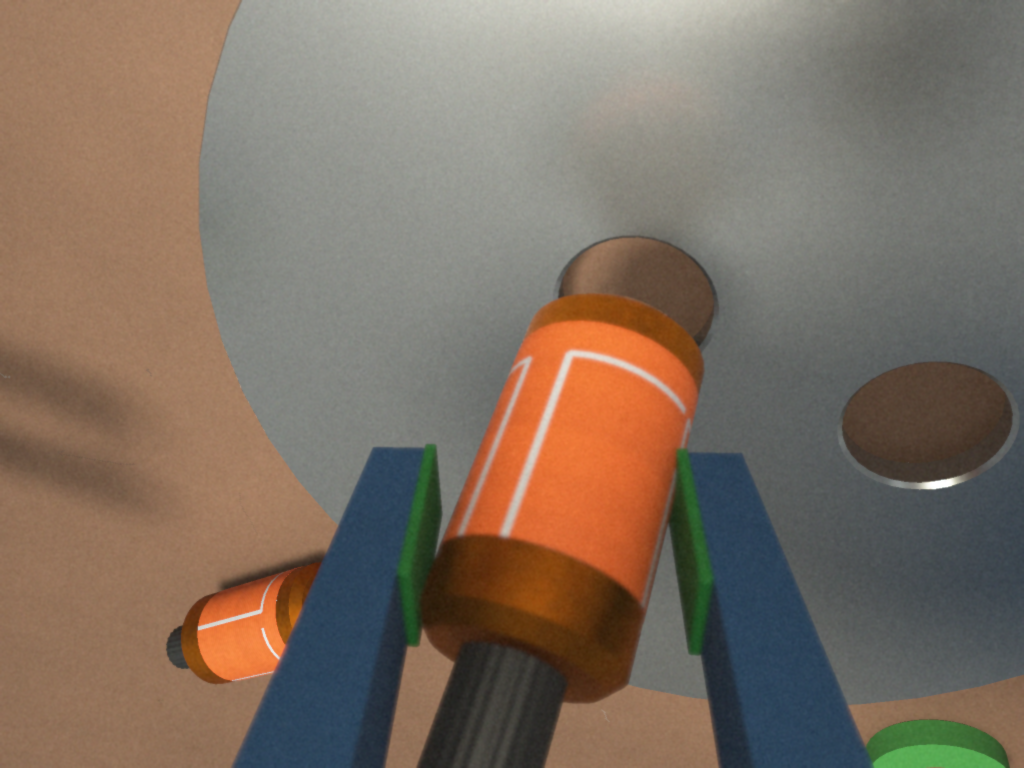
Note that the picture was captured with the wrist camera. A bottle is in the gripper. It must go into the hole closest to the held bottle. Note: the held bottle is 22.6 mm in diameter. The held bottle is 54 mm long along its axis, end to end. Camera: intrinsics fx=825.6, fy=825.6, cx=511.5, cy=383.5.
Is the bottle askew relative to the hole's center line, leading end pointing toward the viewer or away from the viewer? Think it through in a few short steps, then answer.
If it were straight, the bottle would be seen about 34° from end-on
It's seen about 53° from end-on
Its rear end leans 53 - 34 = 19° away from the viewer, so its leading end points toward the viewer
Answer: Toward

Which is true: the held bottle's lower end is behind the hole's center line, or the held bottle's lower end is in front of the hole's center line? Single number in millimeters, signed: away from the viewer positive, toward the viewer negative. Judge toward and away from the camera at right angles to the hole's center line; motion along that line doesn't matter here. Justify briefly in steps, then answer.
Leading end at [617, 343], hole at [633, 310]
Gap along the axis ≈ 24.5 mm
Pushed straight in, it lands at [637, 253]
Its miss has a component of 57.2 px toward the viewer
Scale that way ≈ 5.7 px/mm
Offset = 57.2 / 5.7 = 10.0 mm
Answer: -10.0

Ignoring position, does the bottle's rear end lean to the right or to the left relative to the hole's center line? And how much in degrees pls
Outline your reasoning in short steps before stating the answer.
Leading end at [617, 343]
50 mm back along its center line: [487, 745]
If it were straight, that would be at [540, 690]
The difference has a component of 44.6 px to the left
At about 11.52 px/mm, that's 44.6 / 11.52 = 3.9 mm
Its rear end leans asin(3.9 / 50) = 4° that way, so its leading end points to the right
Answer: 4° left

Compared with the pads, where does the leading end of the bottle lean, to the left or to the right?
Right
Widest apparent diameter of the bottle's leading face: 147 px
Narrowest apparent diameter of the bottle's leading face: 89 px
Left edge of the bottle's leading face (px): [548, 325]
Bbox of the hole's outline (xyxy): [557, 240, 713, 373]
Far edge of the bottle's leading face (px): [611, 384]
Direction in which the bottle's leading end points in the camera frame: [0.31, -0.79, 0.53]
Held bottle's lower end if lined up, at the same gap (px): [613, 406]
